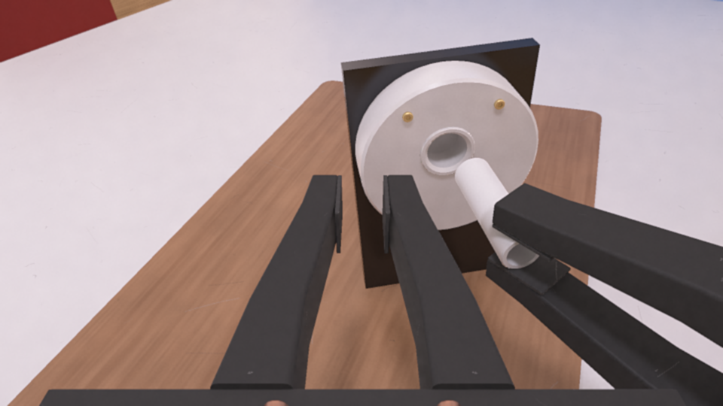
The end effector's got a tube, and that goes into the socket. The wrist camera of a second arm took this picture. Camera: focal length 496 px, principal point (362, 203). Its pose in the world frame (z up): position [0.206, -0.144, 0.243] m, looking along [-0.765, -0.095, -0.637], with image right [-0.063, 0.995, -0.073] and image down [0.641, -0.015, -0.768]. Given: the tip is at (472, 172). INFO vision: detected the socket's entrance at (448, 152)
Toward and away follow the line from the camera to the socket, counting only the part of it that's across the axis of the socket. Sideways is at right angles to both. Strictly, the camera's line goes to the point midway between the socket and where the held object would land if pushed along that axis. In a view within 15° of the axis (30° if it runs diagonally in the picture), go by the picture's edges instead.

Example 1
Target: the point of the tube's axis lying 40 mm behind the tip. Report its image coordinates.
(511, 235)
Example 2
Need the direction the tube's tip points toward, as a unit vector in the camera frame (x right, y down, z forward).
[-0.18, -0.61, 0.77]
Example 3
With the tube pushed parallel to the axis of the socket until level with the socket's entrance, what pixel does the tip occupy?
(454, 141)
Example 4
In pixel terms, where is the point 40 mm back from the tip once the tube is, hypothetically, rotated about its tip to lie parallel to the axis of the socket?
(506, 237)
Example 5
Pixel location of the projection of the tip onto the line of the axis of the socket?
(464, 184)
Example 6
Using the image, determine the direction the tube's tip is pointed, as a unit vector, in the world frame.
[-0.97, -0.24, 0.00]
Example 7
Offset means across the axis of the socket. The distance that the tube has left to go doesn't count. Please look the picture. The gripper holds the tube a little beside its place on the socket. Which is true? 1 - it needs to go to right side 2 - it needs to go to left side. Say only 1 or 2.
2
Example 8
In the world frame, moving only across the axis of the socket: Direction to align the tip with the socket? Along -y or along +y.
-y
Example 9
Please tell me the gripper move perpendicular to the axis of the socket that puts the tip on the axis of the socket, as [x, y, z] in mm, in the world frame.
[0.6, -2.9, -5.8]
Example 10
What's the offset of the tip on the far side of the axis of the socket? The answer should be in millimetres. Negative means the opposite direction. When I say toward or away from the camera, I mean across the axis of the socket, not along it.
-4.0
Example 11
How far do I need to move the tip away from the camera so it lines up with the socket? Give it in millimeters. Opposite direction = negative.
4.0
